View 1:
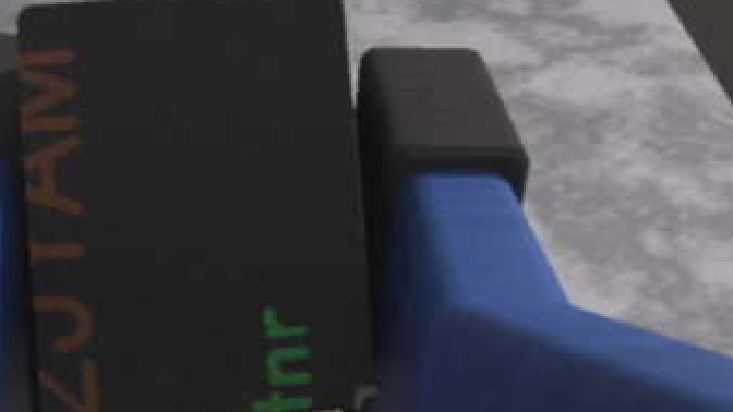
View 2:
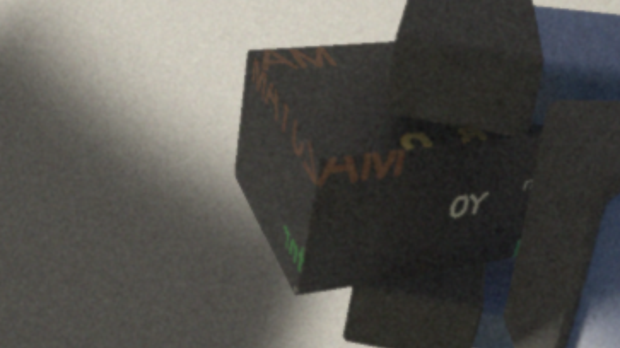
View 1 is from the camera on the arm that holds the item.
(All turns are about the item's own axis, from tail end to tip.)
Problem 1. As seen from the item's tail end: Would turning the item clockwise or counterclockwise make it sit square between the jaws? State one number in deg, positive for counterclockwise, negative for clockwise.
-6.3
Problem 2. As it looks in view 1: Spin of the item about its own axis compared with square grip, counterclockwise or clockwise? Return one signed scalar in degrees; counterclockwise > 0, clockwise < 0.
6.3
